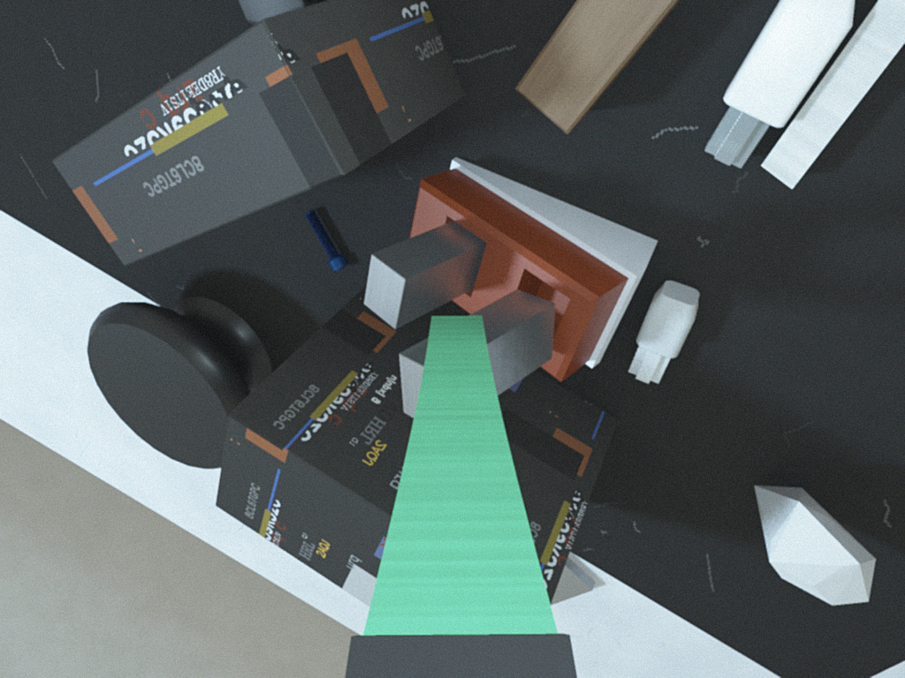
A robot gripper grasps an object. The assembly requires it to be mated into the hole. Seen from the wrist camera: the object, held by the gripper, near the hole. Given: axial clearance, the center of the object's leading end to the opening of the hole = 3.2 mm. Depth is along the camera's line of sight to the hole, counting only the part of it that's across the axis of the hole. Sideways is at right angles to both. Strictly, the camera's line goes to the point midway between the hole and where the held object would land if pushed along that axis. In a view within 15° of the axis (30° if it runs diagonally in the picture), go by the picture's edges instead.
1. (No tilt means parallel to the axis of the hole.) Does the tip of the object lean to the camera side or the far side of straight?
It leans to the camera side, by 2°.
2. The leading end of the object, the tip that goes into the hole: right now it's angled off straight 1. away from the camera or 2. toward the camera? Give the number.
2
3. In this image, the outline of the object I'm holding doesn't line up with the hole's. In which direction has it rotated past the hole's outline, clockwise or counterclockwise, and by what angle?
Counterclockwise, 17°.
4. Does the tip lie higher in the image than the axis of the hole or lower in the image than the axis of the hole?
Lower
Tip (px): [534, 323]
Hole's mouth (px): [536, 311]
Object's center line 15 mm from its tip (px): [505, 341]
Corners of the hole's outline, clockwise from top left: [524, 268], [570, 299], [547, 353], [505, 323]
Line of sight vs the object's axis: 45°
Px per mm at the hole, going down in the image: 3.1
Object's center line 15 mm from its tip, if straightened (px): [506, 341]
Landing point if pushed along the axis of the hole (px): [540, 320]
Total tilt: 2°
